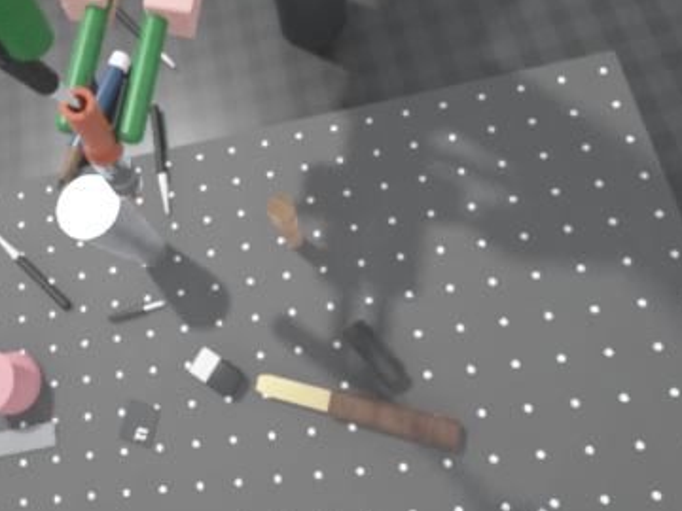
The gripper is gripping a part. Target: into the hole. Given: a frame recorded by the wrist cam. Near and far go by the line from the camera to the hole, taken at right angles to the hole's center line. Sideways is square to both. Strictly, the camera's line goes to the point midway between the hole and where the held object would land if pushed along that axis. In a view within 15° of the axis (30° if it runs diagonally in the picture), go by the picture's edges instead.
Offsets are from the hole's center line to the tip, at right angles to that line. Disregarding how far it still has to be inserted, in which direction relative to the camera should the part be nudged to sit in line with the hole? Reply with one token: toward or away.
away
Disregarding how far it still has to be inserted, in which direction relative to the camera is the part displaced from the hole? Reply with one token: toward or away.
toward
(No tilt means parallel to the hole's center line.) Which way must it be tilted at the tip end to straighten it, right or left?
left
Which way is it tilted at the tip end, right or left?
right
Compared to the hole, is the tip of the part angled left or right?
Right.
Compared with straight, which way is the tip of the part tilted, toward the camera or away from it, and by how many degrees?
Away from the camera, 11°
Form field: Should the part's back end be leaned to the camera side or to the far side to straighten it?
The back end should be leaned 11° to the far side.
